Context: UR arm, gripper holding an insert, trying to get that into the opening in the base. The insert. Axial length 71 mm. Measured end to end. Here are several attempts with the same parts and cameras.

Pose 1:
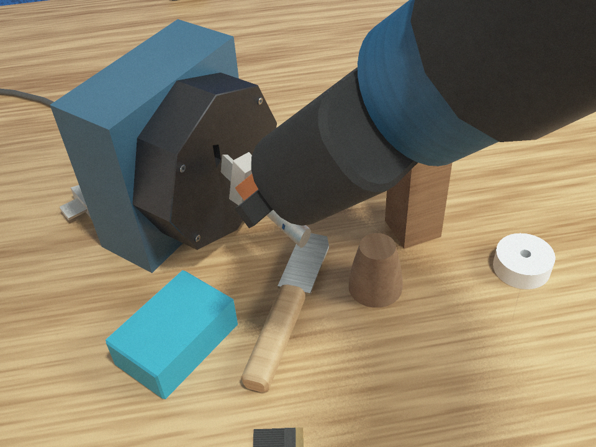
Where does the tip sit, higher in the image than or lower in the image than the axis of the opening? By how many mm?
lower, 2.5 mm

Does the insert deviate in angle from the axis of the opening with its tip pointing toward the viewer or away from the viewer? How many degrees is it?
away, 0.4°

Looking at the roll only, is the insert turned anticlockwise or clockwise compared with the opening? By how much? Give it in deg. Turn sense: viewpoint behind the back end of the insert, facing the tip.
clockwise, 2.5°

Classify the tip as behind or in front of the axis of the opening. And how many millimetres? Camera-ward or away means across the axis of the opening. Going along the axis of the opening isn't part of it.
behind, 2.0 mm

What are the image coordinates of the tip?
(223, 161)

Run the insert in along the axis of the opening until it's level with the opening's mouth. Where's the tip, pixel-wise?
(217, 159)

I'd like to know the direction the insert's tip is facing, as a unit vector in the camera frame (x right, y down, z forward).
[-0.67, -0.63, 0.38]

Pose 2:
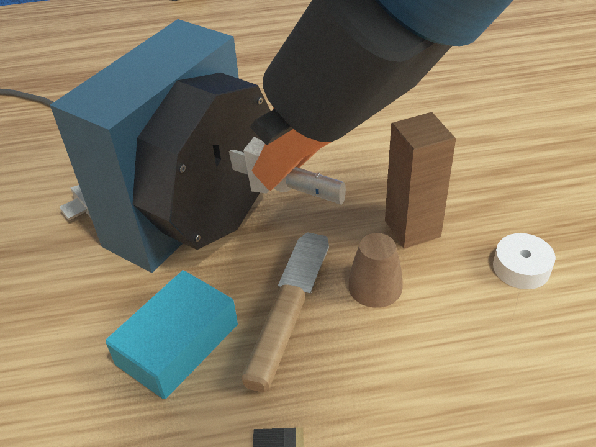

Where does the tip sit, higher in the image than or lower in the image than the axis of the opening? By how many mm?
higher, 1.3 mm

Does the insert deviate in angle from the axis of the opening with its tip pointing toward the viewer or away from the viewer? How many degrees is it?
toward, 3.6°

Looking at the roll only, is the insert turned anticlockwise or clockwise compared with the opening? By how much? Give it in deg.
anticlockwise, 4.6°

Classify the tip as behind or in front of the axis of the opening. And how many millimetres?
in front, 1.6 mm

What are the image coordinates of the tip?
(232, 158)

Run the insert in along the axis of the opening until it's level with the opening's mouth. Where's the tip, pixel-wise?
(216, 151)

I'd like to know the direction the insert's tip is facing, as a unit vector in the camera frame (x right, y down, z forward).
[-0.88, -0.31, 0.36]

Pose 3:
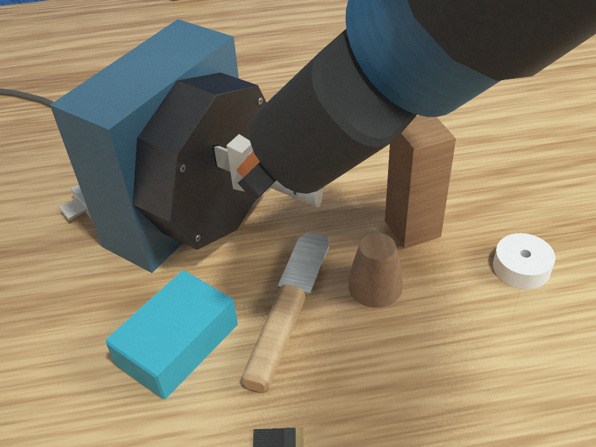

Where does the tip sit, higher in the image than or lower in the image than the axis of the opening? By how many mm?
0.0 mm

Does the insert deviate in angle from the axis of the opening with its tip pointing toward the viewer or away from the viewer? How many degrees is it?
0.0°

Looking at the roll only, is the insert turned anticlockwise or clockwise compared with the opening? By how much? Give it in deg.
0.0°

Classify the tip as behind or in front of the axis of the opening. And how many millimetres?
0.0 mm

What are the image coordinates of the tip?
(217, 154)

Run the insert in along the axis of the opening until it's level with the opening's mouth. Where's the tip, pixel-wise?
(217, 154)

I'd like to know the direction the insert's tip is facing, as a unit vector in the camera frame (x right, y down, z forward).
[-0.84, -0.36, 0.41]
